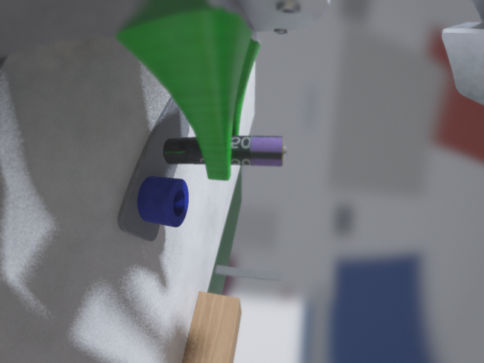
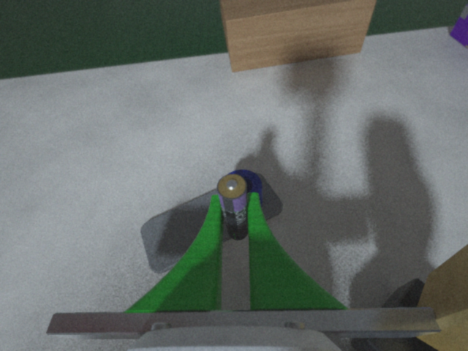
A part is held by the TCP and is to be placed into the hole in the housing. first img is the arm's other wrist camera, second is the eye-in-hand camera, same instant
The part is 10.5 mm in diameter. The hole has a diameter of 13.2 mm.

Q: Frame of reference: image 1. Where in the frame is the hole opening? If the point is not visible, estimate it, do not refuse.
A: (179, 203)

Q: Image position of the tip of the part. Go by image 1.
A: (169, 151)

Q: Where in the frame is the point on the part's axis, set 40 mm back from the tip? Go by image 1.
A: (271, 151)

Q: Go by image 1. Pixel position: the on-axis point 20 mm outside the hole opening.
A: (219, 208)

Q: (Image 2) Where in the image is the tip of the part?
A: (238, 230)

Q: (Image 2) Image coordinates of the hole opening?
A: (240, 185)

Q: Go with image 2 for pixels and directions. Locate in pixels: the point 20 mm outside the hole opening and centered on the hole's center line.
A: (237, 162)

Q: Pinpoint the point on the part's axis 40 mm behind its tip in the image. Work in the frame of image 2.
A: (232, 191)

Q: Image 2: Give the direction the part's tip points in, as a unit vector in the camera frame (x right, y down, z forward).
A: [0.05, 0.53, 0.85]

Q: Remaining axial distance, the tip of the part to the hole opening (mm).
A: 0.6 mm

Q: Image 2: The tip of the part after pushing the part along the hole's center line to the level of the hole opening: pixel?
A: (238, 230)

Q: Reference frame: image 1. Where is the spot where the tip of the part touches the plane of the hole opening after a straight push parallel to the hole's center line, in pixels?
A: (168, 151)

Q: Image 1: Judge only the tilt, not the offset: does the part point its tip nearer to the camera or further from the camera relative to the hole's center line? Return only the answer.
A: Further

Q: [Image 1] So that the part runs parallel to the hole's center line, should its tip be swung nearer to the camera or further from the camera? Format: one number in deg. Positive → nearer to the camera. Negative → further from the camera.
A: +5

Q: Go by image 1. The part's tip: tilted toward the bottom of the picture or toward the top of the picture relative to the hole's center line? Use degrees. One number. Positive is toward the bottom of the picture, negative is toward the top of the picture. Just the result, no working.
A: +2

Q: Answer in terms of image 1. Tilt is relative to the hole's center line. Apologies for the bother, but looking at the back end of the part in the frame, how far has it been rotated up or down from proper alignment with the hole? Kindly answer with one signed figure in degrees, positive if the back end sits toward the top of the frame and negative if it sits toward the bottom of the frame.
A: +2°

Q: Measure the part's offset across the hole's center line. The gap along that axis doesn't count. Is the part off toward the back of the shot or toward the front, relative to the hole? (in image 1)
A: Toward the front

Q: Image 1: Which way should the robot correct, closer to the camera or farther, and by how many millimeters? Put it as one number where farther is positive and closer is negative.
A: +15.5 mm

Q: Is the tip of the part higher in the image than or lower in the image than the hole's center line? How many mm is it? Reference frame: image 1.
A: Higher, 22.2 mm

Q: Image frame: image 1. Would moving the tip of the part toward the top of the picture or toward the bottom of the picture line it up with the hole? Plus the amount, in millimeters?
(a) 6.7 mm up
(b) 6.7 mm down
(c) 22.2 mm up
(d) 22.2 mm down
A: d

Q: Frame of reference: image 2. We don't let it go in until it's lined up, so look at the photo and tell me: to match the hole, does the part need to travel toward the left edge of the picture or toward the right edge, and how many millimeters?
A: Toward the right edge, 5.5 mm
